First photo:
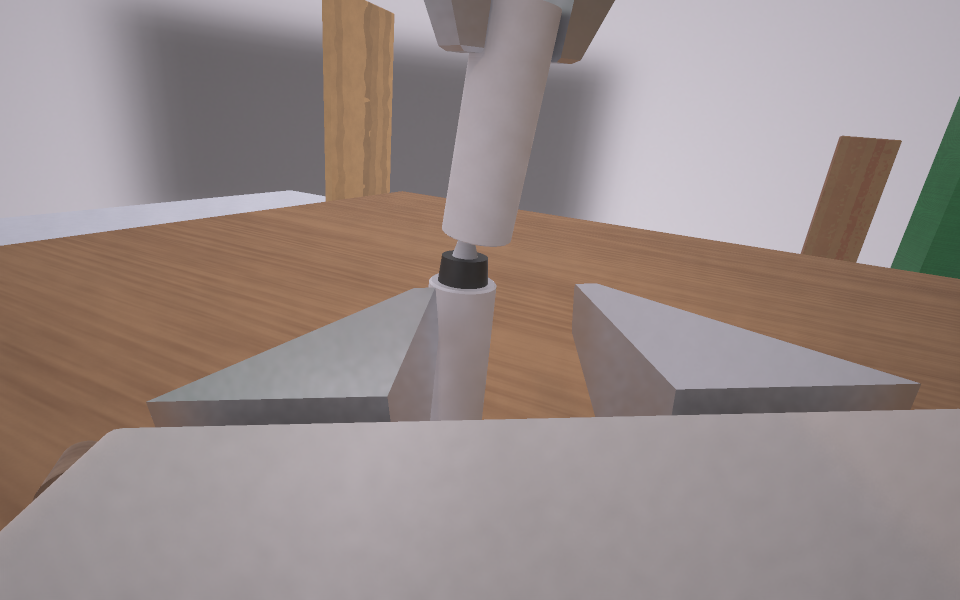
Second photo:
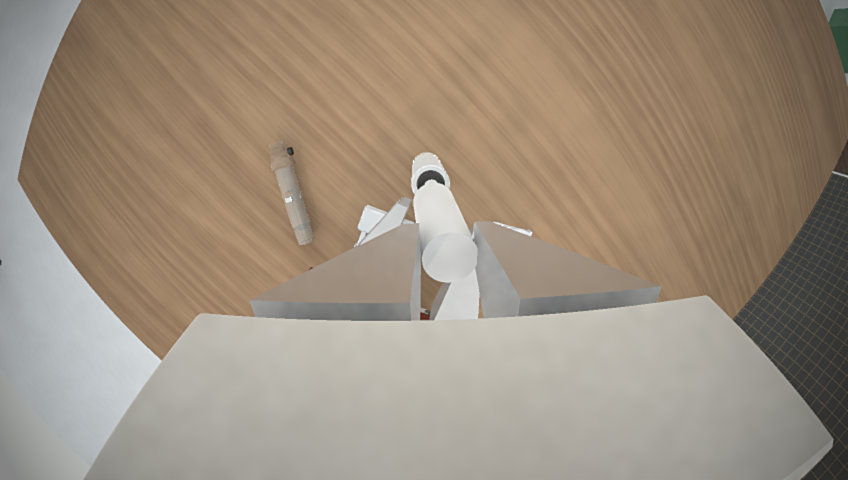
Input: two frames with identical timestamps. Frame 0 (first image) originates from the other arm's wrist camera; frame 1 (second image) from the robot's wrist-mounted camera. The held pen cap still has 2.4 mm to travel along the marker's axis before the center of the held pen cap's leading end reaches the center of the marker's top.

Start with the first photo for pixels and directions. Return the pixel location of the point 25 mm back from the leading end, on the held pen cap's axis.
[495, 135]
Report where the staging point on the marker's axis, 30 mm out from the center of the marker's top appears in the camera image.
[476, 121]
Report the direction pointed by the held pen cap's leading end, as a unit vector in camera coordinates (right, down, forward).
[-0.18, 0.89, 0.41]
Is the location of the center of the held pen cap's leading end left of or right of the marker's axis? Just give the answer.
right
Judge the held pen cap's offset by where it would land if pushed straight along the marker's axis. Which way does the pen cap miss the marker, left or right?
right
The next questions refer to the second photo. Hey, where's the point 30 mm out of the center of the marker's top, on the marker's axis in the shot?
[435, 205]
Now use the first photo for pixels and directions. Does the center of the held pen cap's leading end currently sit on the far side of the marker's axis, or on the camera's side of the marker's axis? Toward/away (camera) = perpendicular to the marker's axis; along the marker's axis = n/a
camera's side
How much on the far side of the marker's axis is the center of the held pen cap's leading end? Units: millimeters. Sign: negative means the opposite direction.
-4.8
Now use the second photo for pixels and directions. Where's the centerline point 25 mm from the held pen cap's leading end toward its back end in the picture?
[440, 223]
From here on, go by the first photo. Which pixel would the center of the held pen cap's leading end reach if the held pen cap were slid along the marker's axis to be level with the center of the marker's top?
[475, 243]
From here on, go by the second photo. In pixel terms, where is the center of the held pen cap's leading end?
[433, 201]
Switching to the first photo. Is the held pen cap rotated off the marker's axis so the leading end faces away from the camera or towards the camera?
away
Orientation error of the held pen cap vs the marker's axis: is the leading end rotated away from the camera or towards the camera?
away
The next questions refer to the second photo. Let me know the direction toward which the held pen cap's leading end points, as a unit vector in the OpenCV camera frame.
[-0.09, -0.43, 0.90]
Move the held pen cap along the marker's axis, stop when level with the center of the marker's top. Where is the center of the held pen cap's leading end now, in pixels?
[433, 200]
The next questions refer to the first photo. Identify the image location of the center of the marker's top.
[466, 238]
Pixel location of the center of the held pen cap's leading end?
[476, 234]
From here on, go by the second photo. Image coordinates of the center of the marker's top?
[432, 189]
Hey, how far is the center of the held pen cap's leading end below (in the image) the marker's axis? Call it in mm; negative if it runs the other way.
5.4
